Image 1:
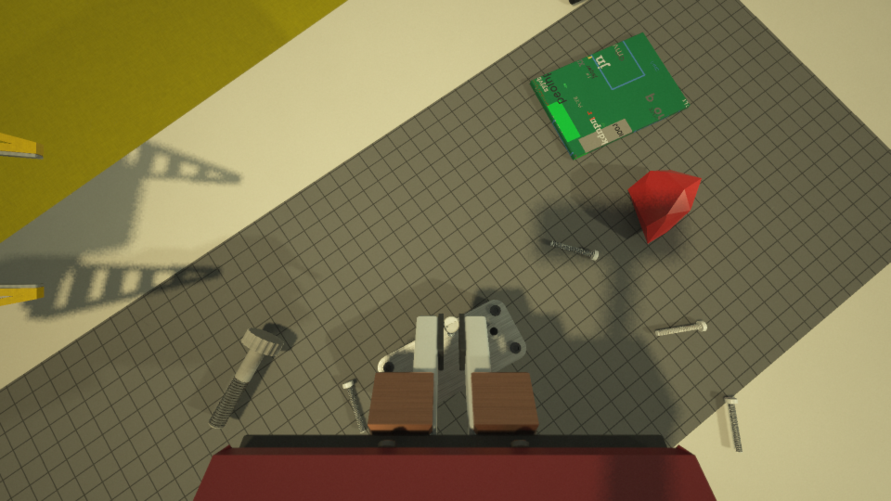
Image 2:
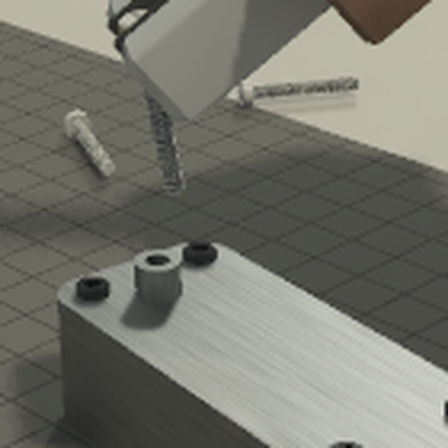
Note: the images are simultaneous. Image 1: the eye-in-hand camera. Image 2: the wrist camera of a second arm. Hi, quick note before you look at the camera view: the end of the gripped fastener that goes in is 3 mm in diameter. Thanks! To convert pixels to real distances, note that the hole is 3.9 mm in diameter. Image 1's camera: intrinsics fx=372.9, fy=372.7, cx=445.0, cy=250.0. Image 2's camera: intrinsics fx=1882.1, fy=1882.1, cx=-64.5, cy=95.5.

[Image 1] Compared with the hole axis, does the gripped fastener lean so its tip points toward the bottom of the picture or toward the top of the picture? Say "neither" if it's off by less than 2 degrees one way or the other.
Down

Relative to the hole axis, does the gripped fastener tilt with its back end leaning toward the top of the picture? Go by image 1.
Yes

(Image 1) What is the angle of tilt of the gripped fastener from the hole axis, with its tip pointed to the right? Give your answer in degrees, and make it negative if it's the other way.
0

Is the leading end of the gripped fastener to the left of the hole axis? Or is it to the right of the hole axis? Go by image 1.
Left
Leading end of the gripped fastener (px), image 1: (450, 333)
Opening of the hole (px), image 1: (493, 331)
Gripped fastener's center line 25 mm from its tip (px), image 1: (451, 324)
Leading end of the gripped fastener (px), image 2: (175, 191)
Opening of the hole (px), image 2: (157, 260)
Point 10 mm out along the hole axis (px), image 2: (155, 199)
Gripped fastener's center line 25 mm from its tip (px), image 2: (140, 23)
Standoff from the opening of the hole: 2.05 cm
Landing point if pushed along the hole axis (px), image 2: (178, 324)
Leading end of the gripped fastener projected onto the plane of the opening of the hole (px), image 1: (450, 331)

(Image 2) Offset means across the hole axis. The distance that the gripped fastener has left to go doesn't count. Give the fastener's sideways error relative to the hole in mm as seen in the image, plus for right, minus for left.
+2.8 mm

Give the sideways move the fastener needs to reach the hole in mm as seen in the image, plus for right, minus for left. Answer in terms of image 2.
-2.8 mm
